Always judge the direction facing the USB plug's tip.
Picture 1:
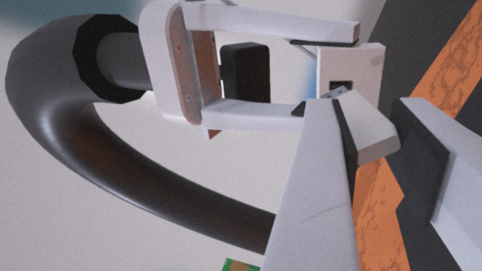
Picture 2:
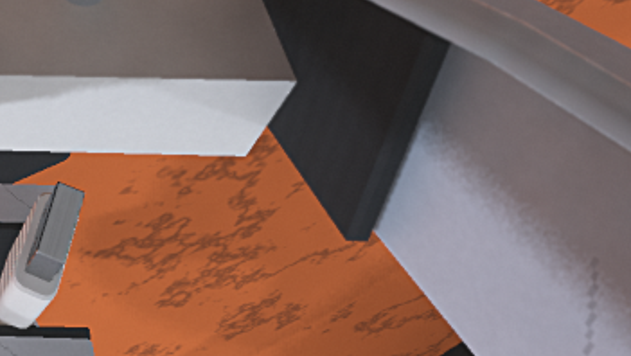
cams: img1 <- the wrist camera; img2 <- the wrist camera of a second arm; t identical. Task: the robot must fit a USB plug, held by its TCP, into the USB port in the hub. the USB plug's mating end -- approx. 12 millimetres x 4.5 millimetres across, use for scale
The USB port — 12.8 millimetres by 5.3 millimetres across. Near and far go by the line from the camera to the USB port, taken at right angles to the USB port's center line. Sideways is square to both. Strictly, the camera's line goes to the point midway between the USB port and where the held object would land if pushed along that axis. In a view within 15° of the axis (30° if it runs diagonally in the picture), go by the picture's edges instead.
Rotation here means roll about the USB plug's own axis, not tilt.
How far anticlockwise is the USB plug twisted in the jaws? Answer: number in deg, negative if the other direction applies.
-22
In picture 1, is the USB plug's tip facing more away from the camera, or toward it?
Away
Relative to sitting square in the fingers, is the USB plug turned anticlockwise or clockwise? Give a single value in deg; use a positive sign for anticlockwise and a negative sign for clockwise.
-22
